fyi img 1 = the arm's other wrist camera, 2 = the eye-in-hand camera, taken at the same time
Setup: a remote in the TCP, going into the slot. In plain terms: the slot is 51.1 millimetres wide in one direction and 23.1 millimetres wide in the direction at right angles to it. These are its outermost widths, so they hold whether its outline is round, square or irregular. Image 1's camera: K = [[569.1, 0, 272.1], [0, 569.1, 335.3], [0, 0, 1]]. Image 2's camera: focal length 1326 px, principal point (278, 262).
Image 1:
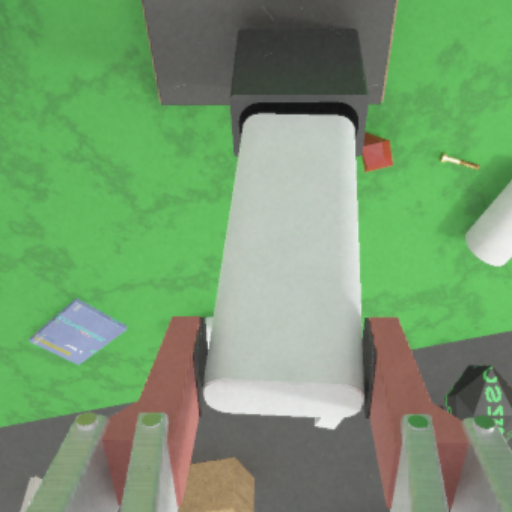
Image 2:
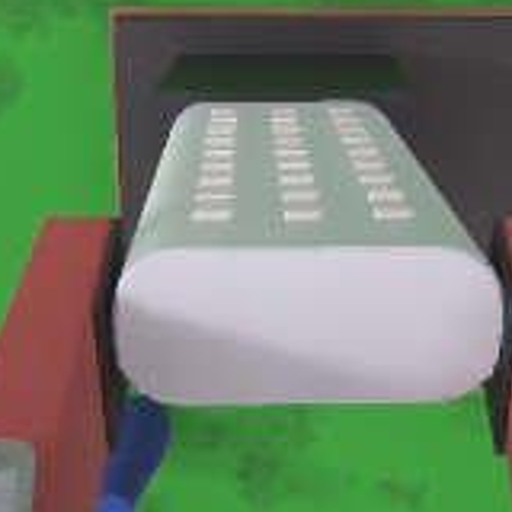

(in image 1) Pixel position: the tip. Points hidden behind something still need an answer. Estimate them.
(298, 134)

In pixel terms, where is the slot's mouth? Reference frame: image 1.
(298, 127)

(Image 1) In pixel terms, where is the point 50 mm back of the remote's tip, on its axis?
(293, 213)

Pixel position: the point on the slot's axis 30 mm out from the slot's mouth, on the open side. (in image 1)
(299, 170)

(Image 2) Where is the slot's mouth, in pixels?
(281, 157)

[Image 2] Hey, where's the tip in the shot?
(281, 147)

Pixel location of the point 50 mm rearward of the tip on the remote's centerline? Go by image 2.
(288, 193)

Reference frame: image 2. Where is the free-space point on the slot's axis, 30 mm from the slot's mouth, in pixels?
(278, 189)

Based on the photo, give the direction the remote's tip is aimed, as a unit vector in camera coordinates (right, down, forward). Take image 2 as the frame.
[-0.02, -0.25, 0.97]

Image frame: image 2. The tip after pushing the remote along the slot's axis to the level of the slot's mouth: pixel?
(281, 146)

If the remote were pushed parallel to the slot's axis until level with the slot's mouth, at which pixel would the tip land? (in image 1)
(298, 132)

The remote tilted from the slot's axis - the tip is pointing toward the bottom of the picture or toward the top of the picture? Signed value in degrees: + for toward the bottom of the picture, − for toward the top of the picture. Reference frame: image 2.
2.0

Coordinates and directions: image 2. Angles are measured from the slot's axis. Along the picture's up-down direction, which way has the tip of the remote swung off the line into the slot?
Downward

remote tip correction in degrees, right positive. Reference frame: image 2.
2.6

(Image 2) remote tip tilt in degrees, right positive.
-2.6

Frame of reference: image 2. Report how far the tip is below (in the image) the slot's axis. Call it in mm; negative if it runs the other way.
-2.6

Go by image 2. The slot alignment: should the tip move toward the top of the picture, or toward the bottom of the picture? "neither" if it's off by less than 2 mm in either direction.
down

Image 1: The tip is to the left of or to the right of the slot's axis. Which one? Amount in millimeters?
left, 0.1 mm
